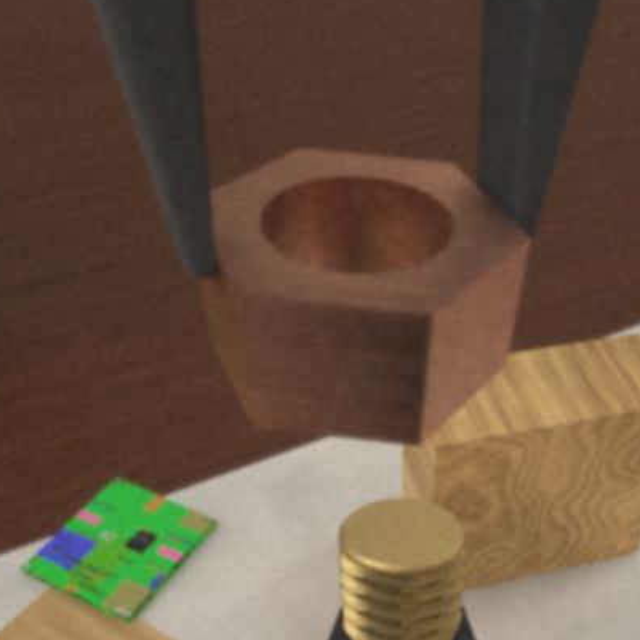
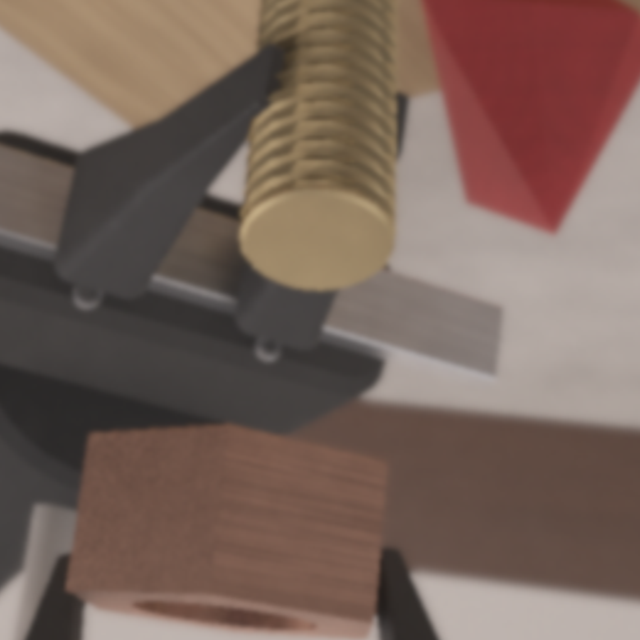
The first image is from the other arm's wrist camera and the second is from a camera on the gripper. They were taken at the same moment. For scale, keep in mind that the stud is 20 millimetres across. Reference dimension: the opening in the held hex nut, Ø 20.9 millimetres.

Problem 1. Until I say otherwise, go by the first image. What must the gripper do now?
Tilt the held hex nut's rear end 3° left and 15° away from the camera, pivoting on its leading end. Shift the held hex nut 6 mm right and 5 mm away from the camera. Then slide it straight on.
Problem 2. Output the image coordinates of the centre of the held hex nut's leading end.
(356, 352)
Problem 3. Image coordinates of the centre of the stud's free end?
(401, 529)
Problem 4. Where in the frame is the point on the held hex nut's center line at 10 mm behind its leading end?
(357, 279)
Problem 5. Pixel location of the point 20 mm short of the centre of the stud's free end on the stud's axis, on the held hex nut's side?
(401, 409)
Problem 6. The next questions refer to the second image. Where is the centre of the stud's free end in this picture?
(317, 245)
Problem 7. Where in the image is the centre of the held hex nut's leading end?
(242, 467)
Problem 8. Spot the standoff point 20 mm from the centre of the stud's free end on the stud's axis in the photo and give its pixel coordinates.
(310, 381)
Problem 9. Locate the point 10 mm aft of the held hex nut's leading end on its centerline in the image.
(232, 554)
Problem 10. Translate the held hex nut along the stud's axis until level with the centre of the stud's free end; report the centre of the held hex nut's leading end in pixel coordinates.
(258, 257)
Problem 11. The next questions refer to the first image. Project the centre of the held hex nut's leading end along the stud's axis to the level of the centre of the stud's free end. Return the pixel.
(363, 550)
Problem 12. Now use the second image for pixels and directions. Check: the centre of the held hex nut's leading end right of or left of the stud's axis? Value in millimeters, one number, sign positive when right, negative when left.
-7
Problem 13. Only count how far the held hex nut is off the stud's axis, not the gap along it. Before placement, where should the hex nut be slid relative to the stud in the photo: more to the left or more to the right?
It should be slid more to the right.
